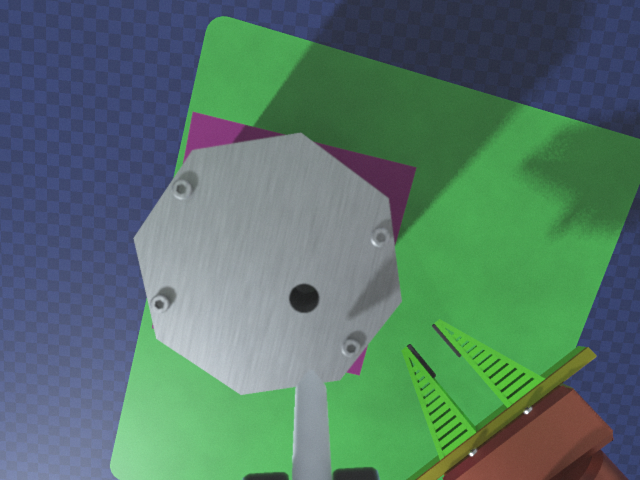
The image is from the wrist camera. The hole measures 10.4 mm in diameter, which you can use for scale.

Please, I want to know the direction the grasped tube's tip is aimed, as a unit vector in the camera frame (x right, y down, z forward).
[-0.02, -0.36, 0.93]
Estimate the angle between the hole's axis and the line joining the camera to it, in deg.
16°
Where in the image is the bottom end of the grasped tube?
[310, 372]
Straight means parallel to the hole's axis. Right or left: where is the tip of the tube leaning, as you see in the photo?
left
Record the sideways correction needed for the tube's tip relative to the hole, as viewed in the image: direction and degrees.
Right, 2°
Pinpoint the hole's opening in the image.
[304, 298]
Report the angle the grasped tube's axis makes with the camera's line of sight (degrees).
37°
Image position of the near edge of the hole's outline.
[305, 283]
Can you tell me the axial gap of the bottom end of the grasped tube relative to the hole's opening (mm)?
10.2 mm
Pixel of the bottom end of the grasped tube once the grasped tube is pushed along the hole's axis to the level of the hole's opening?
[311, 359]
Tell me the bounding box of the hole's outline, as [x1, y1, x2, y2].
[289, 283, 319, 313]
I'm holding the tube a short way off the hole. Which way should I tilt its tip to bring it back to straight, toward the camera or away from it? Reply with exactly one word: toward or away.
away
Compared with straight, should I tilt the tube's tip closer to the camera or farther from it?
Farther from the camera.
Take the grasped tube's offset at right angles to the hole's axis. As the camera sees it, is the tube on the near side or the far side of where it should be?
the far side
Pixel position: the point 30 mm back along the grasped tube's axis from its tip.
[311, 445]
